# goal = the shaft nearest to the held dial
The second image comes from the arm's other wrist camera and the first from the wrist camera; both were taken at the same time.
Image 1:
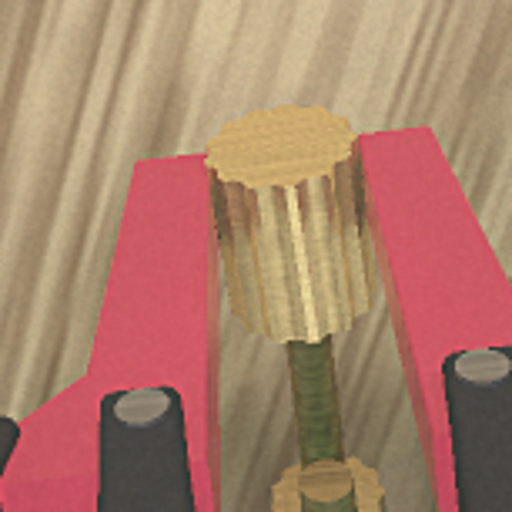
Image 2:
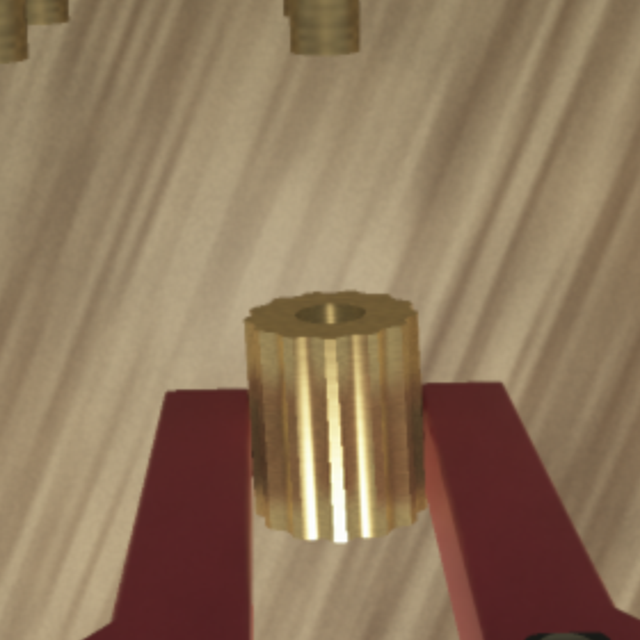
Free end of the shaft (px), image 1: (326, 480)
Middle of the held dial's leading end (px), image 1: (303, 292)
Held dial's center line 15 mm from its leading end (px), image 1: (286, 188)
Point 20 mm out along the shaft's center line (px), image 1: (310, 349)
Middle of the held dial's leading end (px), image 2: (330, 313)
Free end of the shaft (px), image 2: (325, 51)
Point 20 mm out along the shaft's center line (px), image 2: (329, 238)
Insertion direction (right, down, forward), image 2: [-0.03, -0.99, -0.13]
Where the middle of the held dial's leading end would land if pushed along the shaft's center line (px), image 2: (325, 51)
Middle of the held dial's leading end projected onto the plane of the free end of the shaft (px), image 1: (326, 480)

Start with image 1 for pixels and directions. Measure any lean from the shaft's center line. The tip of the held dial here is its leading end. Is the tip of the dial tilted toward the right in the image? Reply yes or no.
yes

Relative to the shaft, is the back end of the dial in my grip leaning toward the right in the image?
No

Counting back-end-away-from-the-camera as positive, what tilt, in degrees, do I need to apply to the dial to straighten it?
2 degrees

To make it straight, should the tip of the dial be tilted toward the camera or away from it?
The tip should be tilted 2° toward the camera.

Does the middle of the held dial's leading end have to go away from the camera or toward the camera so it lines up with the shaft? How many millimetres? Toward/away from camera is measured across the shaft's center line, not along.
0.0 mm

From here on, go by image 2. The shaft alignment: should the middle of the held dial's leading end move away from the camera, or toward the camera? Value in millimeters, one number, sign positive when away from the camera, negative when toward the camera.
0.0
